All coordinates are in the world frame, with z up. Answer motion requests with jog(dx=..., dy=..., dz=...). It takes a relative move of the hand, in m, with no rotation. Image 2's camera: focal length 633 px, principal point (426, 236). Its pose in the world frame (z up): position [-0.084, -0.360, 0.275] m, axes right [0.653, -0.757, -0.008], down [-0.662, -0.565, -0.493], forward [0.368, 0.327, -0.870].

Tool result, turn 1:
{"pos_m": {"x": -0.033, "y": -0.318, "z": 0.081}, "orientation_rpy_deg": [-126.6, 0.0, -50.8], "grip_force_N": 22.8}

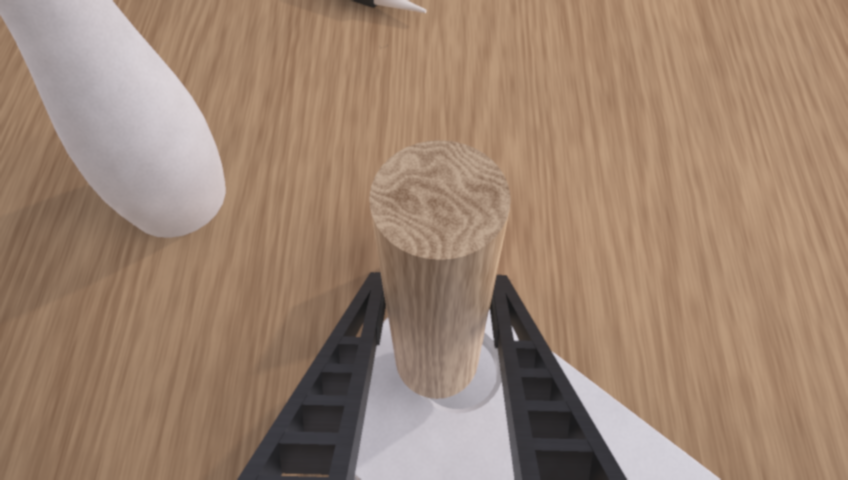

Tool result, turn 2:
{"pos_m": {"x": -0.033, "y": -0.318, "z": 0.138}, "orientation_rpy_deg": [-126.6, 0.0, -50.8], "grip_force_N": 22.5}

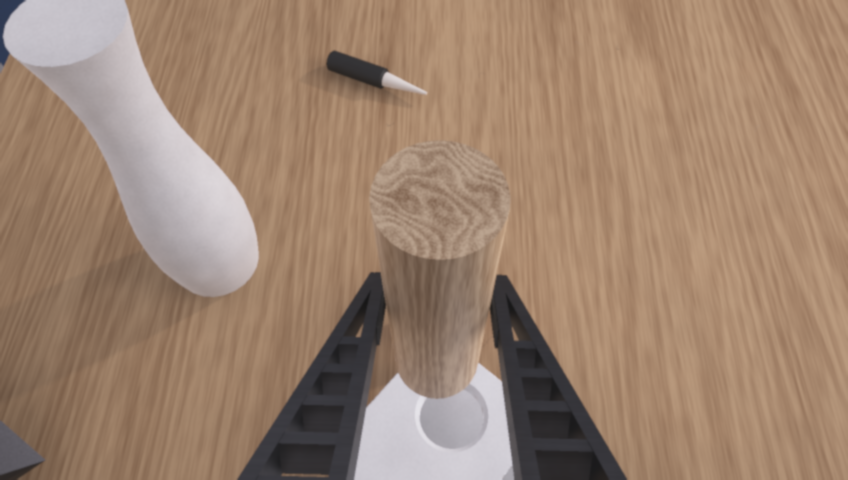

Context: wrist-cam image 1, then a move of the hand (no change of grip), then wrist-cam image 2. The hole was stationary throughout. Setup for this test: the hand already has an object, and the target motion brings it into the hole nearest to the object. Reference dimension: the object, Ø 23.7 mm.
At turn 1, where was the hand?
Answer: {"x": -0.033, "y": -0.318, "z": 0.081}
